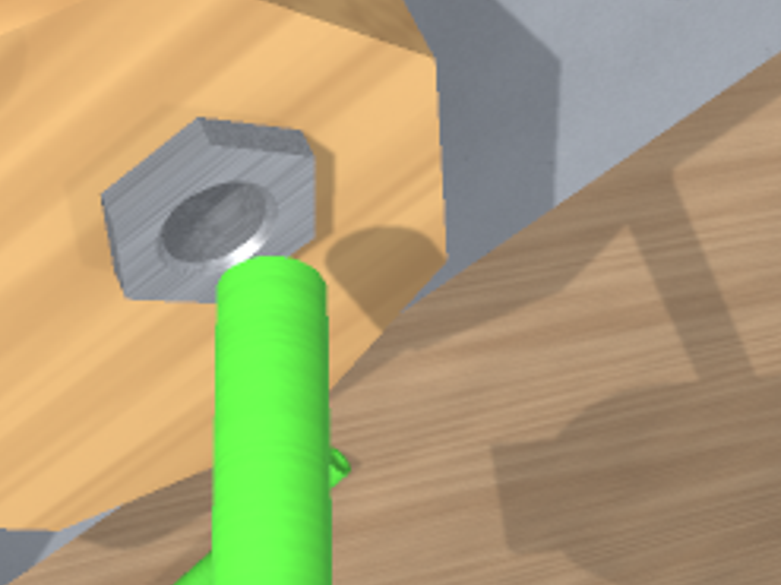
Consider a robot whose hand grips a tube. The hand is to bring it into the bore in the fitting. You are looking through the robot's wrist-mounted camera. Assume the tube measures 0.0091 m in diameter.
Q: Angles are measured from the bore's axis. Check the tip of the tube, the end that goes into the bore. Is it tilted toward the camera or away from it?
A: Away from it
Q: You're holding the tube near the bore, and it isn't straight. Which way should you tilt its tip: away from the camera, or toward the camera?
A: toward
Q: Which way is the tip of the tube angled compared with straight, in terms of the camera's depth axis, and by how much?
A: Away from the camera, 6.8°
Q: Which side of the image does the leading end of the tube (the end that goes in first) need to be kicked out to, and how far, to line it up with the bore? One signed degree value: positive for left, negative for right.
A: 19.8°
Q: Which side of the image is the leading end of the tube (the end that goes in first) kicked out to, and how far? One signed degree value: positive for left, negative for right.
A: -19.8°
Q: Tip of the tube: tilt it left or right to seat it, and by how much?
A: Left by 19.8°
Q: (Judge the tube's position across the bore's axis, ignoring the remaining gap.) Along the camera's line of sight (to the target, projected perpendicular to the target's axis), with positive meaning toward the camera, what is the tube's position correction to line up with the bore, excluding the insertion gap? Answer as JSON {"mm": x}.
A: {"mm": -7}
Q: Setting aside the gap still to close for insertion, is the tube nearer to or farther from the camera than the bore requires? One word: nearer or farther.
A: nearer
